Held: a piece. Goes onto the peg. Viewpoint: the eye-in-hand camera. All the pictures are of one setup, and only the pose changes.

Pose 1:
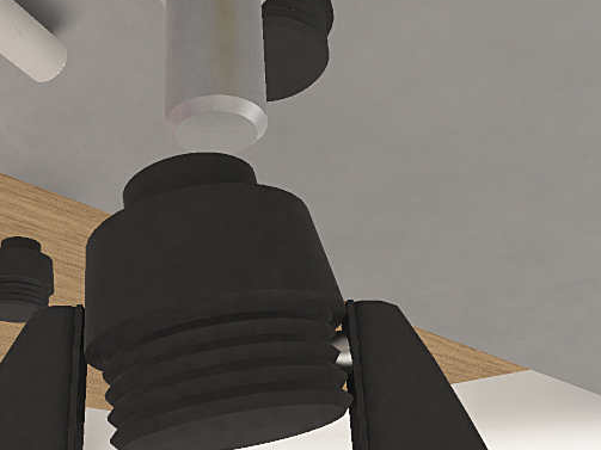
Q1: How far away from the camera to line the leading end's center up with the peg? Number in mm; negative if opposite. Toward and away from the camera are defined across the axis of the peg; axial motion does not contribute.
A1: 3.5

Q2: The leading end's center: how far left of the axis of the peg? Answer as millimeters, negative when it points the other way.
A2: 5.0
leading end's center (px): (189, 187)
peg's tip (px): (216, 134)

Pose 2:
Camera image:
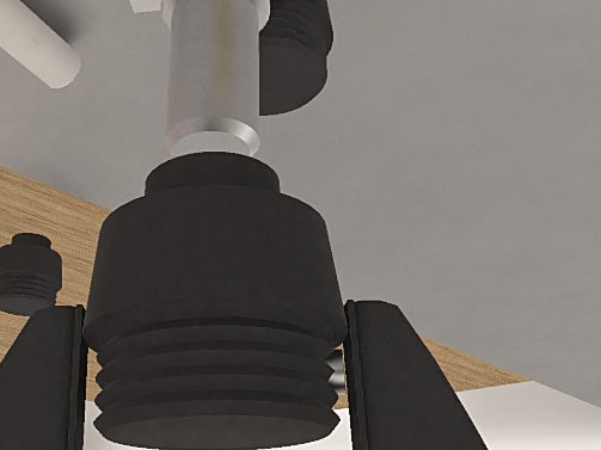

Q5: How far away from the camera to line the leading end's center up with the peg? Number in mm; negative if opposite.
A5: 15.2

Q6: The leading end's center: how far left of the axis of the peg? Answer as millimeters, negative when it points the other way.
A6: -0.2
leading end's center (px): (212, 185)
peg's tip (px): (212, 151)

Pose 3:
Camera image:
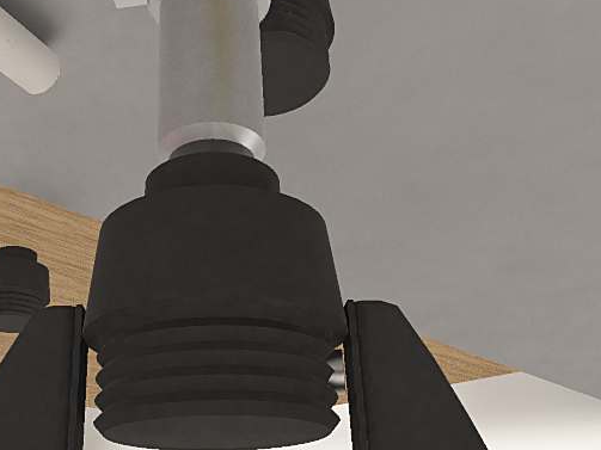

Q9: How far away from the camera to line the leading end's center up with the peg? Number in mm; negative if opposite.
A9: 0.0

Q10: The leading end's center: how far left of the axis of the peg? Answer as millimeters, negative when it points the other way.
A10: 0.0
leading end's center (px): (212, 185)
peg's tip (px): (211, 162)

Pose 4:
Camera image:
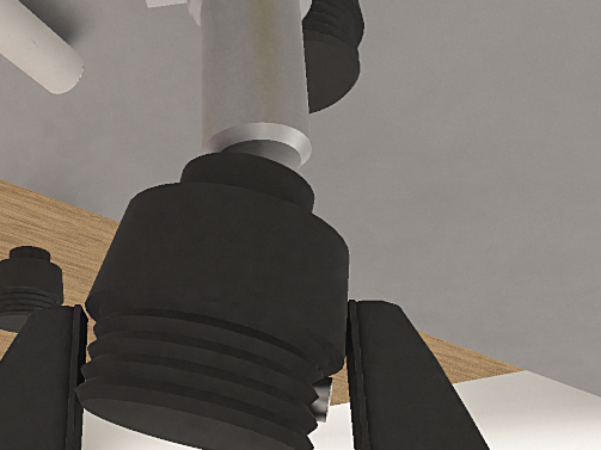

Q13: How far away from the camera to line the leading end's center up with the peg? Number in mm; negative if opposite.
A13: -0.5

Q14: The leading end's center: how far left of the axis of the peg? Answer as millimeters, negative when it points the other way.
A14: 1.8
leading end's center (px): (247, 187)
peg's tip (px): (257, 162)
